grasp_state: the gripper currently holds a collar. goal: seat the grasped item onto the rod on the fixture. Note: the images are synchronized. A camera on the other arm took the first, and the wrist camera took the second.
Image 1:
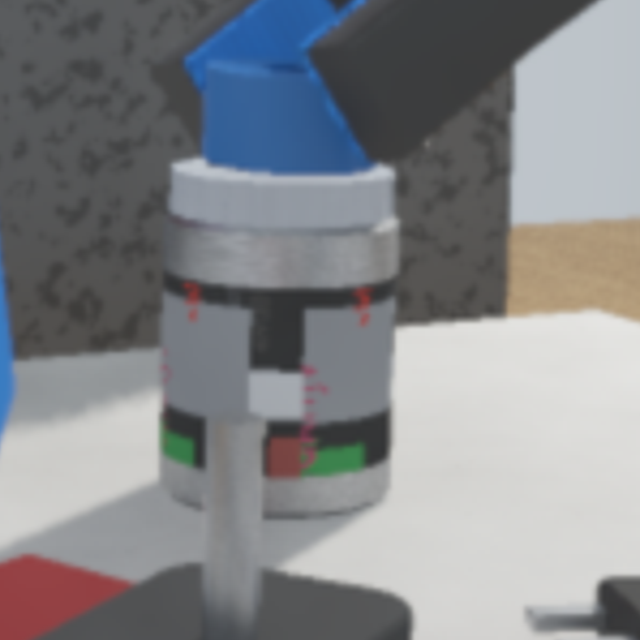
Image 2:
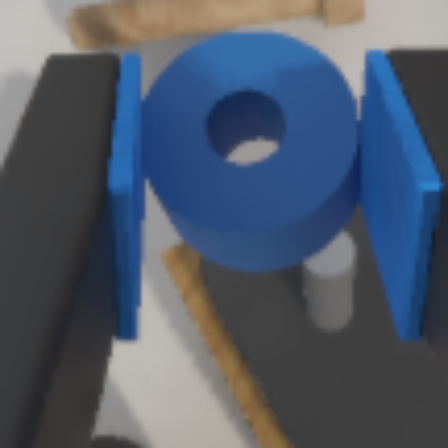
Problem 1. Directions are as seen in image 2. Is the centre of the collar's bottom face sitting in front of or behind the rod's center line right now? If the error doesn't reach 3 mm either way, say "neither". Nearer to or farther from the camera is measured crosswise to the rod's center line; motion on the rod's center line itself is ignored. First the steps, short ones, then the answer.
Image 2: lower end at (258, 173), rod at (327, 250)
Image 1: lower end at (289, 162), rod at (235, 417)
Let g be the gap along the axis, d the offset away from image 2's camera, and s the offset to the right in image 2
s ≈ -8.2 mm
In image 2 it looks 9.2 mm out along the axis: 0.32 g + 0.94 d + 0.08 s = 9.2
In image 1 it looks 35.6 mm out along the axis: 0.97 g - 0.14 d + 0.19 s = 35.6
Solving: g = 38.0 mm, d = -2.4 mm
Answer: neither
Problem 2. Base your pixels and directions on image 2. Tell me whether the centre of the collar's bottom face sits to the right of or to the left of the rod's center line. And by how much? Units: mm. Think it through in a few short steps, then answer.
Lower end at (258, 173), rod at (327, 250)
Gap along the axis ≈ 37.9 mm
Pushed straight on, it lands at (276, 268)
Its miss has a component of 53.3 px to the left
Scale that way ≈ 6.48 px/mm
Offset = 53.3 / 6.48 = 8.2 mm
Answer: Left, 8.2 mm
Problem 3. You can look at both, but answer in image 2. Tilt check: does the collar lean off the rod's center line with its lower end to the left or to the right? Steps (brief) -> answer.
Lower end at (258, 173)
10 mm back along its center line: (248, 138)
If it were straight, that would be at (252, 138)
The difference has a component of 3.9 px to the left
At about 8.88 px/mm, that's 3.9 / 8.88 = 0.4 mm
Its top leans asin(0.4 / 10) = 2° that way, so its lower end points to the right
Answer: Right
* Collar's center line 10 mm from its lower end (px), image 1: (293, 92)
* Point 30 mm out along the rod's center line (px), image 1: (240, 212)
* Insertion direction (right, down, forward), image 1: [-0.03, 1.00, 0.08]
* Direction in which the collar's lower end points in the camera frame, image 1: [-0.06, 0.99, 0.12]
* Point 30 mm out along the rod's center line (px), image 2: (325, 175)
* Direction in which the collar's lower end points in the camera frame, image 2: [0.22, 0.50, 0.84]
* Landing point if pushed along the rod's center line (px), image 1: (282, 427)
